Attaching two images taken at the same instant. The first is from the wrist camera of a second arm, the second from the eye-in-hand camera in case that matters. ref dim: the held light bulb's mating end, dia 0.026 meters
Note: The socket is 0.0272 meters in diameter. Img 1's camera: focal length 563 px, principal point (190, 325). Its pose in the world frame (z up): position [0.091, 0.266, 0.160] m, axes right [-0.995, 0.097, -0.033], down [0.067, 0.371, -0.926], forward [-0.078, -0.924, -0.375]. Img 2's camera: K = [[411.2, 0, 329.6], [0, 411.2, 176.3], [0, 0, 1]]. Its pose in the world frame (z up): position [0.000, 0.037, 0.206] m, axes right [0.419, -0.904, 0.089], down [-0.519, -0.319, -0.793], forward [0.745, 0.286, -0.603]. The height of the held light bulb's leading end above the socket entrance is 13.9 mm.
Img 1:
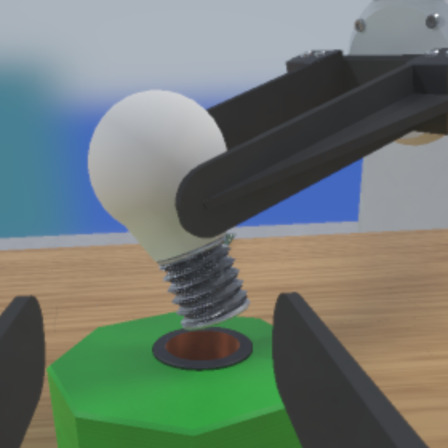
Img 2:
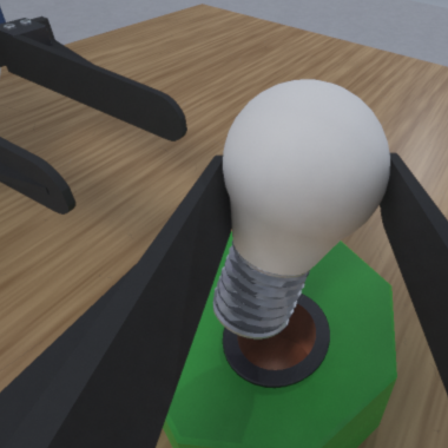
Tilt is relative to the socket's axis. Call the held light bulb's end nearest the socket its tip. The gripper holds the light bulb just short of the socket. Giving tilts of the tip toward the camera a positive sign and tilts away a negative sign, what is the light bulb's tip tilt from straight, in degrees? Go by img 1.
+7°

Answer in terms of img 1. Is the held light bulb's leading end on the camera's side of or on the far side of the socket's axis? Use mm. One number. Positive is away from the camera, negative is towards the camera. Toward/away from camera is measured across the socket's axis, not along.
-6.8

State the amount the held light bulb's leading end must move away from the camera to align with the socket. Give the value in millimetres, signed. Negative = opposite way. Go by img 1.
6.8

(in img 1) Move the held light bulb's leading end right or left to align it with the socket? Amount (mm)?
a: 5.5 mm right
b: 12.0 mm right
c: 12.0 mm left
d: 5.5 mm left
d

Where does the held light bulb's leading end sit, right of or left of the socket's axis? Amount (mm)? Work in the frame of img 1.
right, 5.5 mm
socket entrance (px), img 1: (202, 344)
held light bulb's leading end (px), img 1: (217, 316)
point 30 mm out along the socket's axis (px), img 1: (200, 266)
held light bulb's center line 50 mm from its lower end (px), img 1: (163, 178)
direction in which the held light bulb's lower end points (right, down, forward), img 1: [0.36, 0.90, 0.23]
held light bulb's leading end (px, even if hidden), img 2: (250, 309)
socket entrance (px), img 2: (277, 331)
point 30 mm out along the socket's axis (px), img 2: (278, 276)
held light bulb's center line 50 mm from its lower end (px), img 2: (301, 177)
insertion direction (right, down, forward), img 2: [-0.09, 0.79, 0.60]
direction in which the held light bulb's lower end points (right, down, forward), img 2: [-0.36, 0.86, 0.37]
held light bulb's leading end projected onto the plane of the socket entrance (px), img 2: (251, 333)
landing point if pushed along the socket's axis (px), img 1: (217, 352)

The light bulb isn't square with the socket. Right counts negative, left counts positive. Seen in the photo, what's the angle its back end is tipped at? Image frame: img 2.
-18°

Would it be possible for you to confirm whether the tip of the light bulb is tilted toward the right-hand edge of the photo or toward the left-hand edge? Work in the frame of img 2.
It is tilted toward the left-hand edge.
